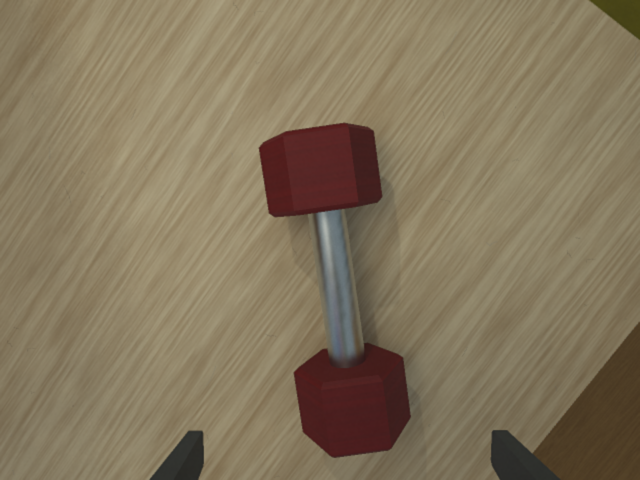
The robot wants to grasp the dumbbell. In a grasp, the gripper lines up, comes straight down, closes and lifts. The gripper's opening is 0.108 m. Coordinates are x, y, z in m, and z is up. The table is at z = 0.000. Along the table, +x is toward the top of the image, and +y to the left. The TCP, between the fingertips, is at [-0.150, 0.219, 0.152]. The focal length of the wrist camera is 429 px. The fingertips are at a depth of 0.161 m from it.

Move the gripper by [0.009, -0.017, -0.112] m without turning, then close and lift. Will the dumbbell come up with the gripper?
No.

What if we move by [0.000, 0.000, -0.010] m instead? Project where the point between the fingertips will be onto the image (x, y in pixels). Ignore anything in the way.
[345, 431]

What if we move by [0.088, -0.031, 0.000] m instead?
[435, 211]

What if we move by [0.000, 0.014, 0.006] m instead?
[309, 456]

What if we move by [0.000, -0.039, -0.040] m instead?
[425, 397]

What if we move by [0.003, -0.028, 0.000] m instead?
[421, 438]

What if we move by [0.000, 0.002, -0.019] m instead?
[338, 420]
